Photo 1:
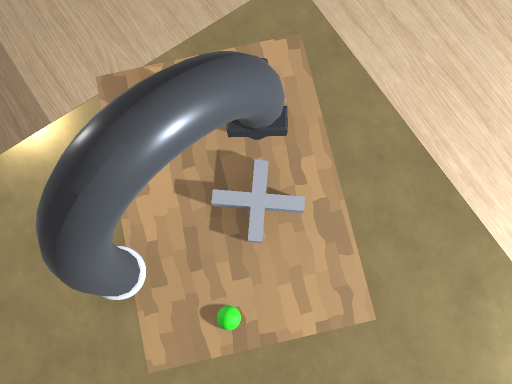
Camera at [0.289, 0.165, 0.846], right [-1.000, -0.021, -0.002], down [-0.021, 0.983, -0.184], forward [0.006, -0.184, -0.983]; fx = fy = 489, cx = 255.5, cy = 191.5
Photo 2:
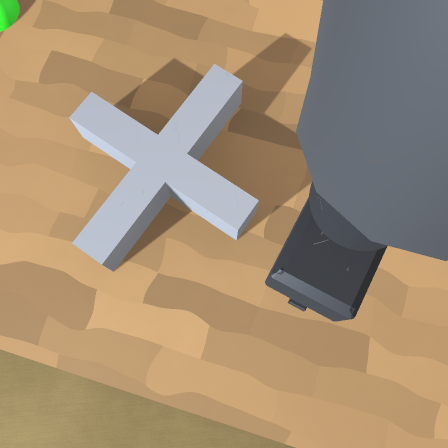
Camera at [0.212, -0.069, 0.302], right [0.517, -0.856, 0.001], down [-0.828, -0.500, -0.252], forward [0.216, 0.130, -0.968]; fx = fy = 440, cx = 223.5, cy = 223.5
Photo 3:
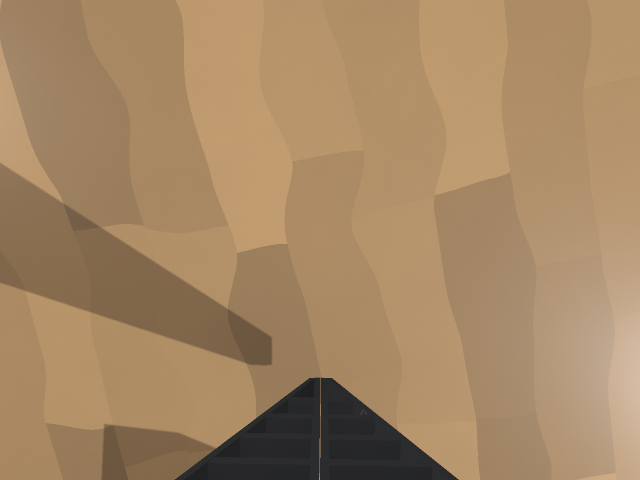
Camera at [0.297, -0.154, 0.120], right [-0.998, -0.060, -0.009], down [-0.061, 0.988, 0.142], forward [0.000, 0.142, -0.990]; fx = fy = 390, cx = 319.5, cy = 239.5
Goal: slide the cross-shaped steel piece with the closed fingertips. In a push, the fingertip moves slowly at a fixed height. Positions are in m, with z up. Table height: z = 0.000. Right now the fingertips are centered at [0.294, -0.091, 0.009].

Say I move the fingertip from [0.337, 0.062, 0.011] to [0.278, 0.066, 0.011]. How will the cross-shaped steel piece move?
It slides, and turns counterclockwise by about 25° (seen from above).
